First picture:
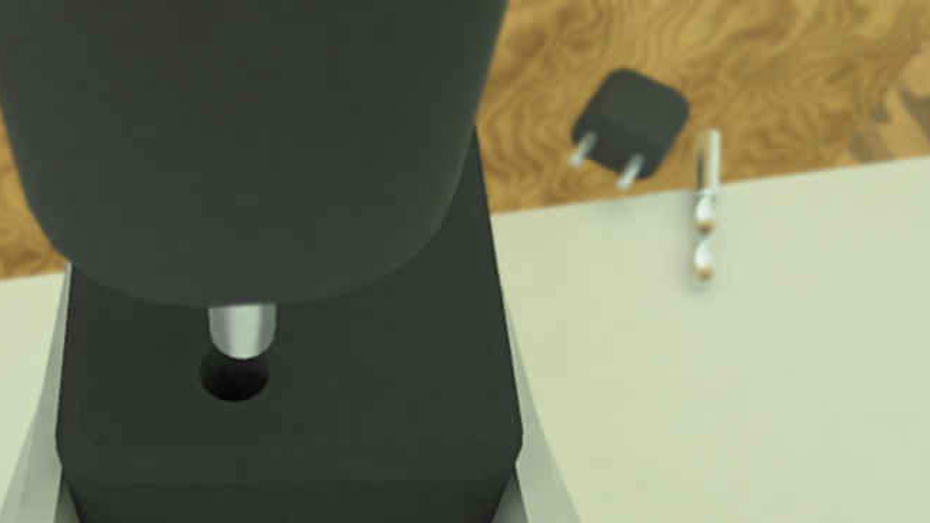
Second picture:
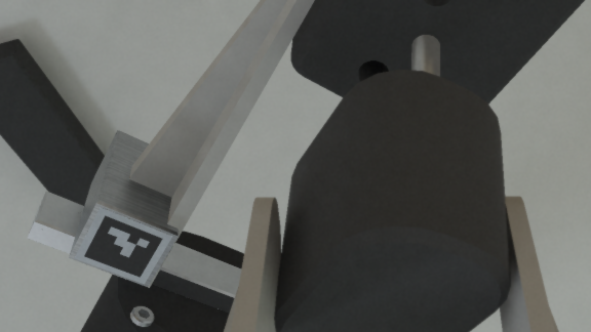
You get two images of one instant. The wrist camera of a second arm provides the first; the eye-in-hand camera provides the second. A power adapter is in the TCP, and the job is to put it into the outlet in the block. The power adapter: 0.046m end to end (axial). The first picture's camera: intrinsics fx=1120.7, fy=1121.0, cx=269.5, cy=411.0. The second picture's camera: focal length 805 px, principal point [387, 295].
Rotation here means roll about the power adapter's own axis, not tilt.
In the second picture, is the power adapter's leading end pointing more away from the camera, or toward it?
away
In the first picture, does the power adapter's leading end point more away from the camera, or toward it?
away
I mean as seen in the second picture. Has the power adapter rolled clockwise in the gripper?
yes
